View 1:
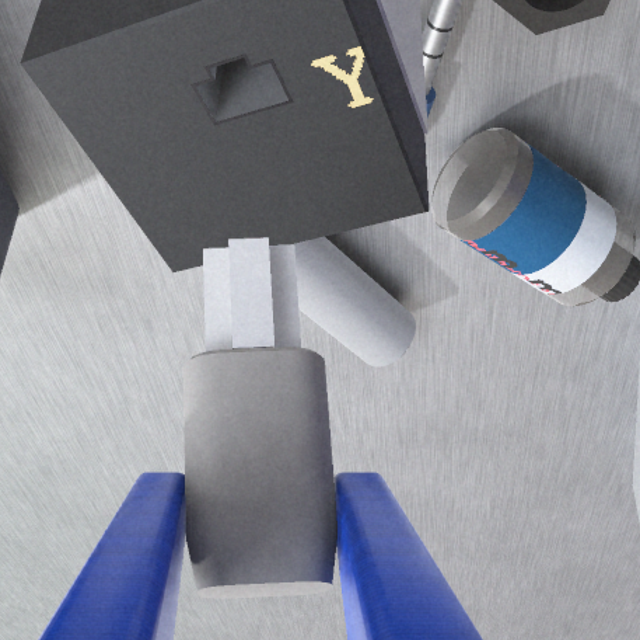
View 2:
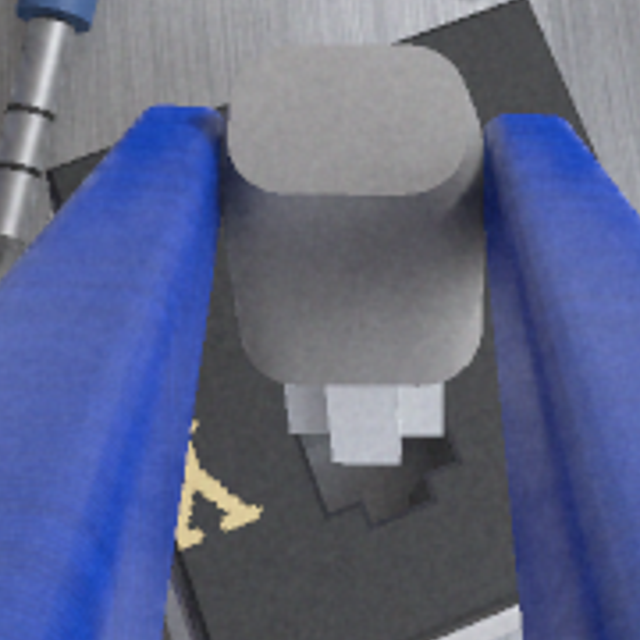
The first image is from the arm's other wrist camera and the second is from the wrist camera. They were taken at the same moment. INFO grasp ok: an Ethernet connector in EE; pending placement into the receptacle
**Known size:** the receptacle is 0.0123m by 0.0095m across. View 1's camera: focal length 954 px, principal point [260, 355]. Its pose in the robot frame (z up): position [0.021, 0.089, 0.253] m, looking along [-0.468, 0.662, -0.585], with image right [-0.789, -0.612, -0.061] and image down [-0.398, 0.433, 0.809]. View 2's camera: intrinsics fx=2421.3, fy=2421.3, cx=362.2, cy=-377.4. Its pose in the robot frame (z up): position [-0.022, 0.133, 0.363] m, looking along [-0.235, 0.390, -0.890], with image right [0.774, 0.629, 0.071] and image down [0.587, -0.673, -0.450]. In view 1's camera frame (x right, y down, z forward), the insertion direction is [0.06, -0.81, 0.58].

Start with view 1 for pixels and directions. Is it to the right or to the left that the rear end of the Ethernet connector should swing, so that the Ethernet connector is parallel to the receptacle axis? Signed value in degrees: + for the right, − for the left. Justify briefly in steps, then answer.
Tip at [248, 257]
30 mm back along its center line: [259, 484]
If it were straight, that would be at [230, 460]
The difference has a component of 33.2 px to the right
At about 8.72 px/mm, that's 33.2 / 8.72 = 3.8 mm
Its rear end leans asin(3.8 / 30) = 7° that way, so its tip points to the left
Final answer: -7
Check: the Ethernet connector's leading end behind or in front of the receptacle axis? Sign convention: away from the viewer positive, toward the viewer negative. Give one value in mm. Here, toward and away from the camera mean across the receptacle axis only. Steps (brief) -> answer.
Tip at [248, 257], receptacle at [242, 93]
Gap along the axis ≈ 33.8 mm
Pushed straight in, it lands at [264, 88]
Its miss has a component of 7.0 px toward the viewer
Scale that way ≈ 5.36 px/mm
Offset = 7.0 / 5.36 = 1.3 mm
Final answer: -1.3
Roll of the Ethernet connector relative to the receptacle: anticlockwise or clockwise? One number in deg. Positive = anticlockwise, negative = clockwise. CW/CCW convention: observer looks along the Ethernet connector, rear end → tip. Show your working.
Across its tip, its midline runs from [204, 259] to [293, 255]
Matched to the receptacle, that would run from [208, 267] to [290, 247]
So it's rolled about 23° clockwise
Final answer: -23
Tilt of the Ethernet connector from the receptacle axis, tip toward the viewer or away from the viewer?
Toward
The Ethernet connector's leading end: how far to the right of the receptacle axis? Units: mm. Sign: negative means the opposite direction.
3.2
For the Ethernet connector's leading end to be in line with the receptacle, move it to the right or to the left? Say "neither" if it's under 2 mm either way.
Left
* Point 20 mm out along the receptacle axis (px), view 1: [231, 186]
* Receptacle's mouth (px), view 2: [377, 446]
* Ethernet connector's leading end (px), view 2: [367, 394]
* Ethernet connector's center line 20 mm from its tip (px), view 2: [359, 276]
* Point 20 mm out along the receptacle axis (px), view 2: [396, 410]
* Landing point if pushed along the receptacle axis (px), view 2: [340, 457]
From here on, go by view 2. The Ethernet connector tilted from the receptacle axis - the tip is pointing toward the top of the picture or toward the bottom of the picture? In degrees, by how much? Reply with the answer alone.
14° down
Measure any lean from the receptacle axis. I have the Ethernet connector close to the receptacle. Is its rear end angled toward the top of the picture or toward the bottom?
Top
